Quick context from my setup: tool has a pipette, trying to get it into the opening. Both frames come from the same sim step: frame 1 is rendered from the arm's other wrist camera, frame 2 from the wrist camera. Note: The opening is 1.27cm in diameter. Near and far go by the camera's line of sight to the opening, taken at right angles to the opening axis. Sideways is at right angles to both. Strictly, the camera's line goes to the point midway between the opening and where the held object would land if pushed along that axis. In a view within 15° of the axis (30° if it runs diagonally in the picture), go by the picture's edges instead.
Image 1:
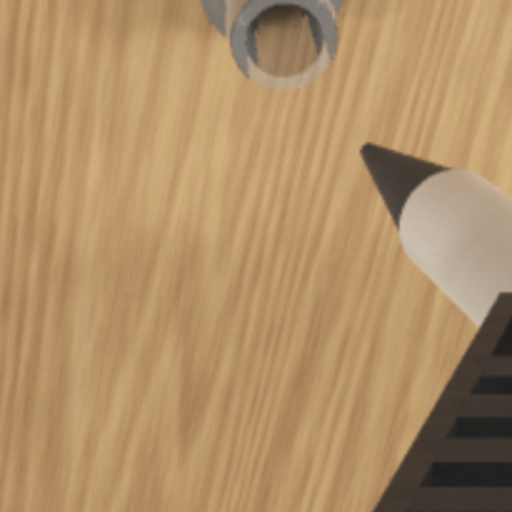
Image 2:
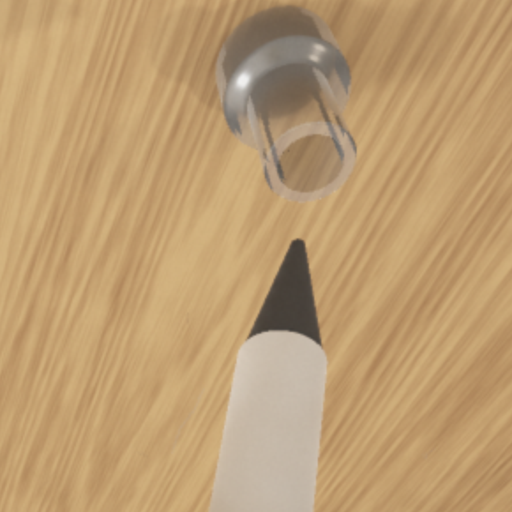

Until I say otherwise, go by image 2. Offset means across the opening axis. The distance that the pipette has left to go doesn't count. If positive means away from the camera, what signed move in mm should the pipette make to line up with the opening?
+8 mm
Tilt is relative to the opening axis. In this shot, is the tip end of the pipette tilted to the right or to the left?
It's tilted to the right.
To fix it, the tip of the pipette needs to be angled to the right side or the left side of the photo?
It needs to be angled to the left side.
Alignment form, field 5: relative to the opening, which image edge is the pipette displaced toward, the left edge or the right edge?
Left edge
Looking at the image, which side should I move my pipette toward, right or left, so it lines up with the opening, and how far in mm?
Right, 6 mm
